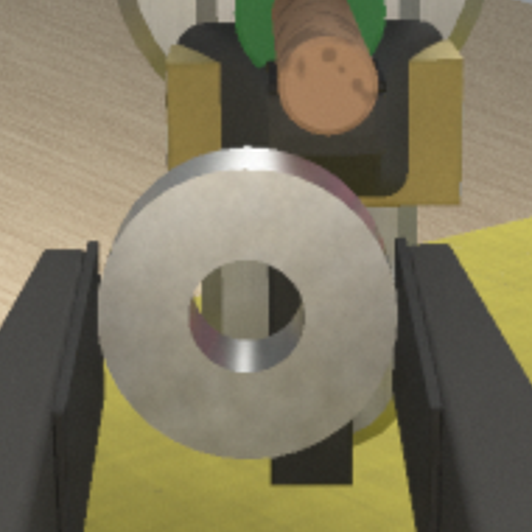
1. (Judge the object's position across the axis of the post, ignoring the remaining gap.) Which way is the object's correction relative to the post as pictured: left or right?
Right
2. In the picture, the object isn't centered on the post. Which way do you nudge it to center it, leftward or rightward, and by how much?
Rightward, 6.4 mm
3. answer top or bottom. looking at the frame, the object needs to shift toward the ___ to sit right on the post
top
